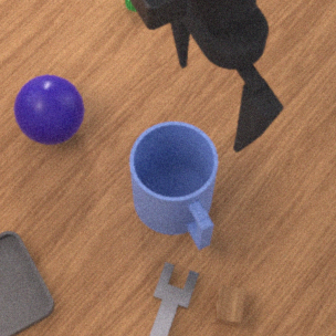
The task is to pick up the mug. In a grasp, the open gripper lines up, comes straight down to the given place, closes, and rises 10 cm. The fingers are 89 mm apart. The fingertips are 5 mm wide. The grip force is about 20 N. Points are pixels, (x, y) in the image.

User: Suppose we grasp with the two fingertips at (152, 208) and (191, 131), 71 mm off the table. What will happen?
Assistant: It's held firmly, and lifts cleanly.
